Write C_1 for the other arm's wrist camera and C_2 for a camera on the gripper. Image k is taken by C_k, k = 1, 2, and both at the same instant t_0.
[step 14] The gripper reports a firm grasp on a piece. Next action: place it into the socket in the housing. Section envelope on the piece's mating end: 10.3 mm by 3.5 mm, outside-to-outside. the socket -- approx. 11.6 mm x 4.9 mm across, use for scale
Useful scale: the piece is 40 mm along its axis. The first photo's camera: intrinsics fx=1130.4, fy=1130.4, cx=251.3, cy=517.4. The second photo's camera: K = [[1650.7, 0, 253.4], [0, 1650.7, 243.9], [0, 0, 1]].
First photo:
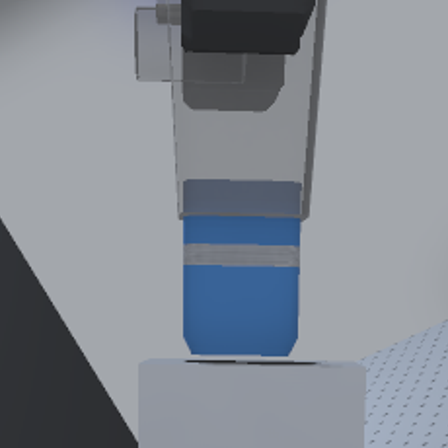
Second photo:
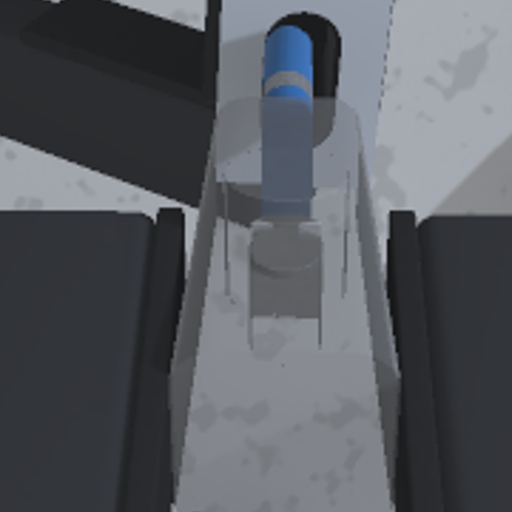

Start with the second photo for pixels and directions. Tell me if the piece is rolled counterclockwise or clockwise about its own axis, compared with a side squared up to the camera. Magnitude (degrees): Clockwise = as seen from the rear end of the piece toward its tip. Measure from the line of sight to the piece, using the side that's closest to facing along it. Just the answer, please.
0 degrees

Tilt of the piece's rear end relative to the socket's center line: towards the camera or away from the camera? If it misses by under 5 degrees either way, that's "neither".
neither

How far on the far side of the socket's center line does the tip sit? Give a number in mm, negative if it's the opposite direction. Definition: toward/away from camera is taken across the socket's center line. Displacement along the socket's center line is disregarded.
-1.1

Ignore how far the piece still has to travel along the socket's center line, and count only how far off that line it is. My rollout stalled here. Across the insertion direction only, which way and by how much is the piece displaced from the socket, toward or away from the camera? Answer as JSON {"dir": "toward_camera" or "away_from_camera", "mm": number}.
{"dir": "toward_camera", "mm": 1.1}

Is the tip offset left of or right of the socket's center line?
left

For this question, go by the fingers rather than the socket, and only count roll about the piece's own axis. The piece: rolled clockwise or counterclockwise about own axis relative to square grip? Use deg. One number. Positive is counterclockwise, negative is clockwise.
0
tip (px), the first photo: (240, 355)
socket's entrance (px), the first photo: (252, 362)
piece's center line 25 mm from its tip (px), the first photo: (244, 59)
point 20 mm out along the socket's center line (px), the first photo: (256, 130)
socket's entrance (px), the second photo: (300, 83)
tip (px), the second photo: (287, 75)
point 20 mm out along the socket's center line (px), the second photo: (300, 241)
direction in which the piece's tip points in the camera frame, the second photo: [0.02, -0.61, 0.79]
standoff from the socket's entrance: 0.7 mm
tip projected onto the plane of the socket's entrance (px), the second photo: (287, 70)
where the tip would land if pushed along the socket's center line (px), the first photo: (240, 362)
